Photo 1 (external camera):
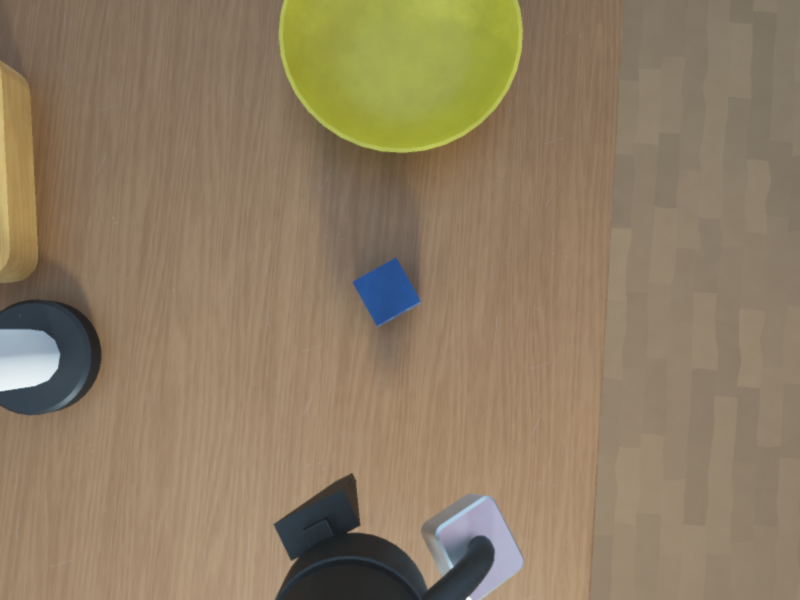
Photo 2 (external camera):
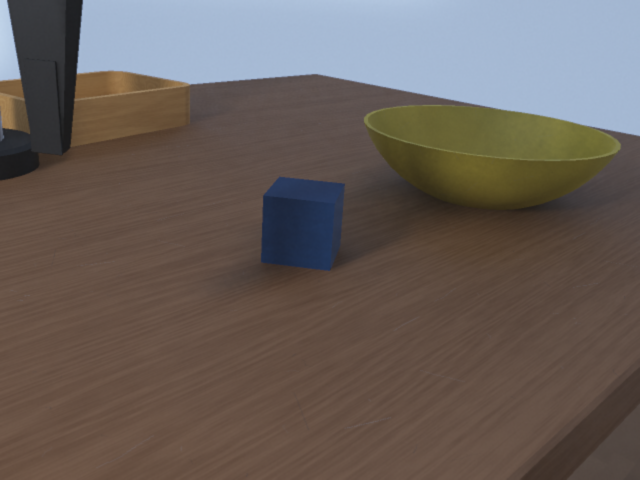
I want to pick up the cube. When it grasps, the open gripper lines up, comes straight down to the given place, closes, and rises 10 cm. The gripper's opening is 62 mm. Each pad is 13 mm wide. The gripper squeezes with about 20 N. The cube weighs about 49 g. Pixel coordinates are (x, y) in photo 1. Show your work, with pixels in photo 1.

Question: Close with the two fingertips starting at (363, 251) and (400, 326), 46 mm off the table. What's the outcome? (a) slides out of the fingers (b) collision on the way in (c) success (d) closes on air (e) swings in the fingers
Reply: Way in: clear.
Between the pads: nothing. They close 8 mm short of it.
Answer: d
